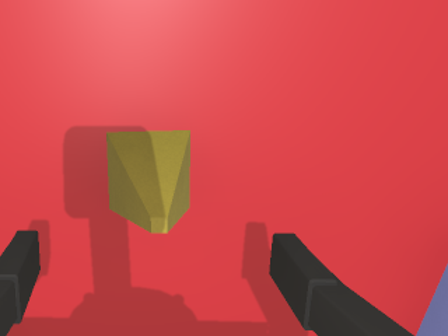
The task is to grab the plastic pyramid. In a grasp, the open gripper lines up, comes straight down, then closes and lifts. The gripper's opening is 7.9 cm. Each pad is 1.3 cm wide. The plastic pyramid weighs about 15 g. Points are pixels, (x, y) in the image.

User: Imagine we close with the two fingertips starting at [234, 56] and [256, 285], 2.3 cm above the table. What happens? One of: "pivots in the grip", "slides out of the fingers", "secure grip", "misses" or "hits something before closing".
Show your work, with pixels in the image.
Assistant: Way in: clear.
Between the pads: nothing. They close 1.5 cm to the side of it.
Answer: misses
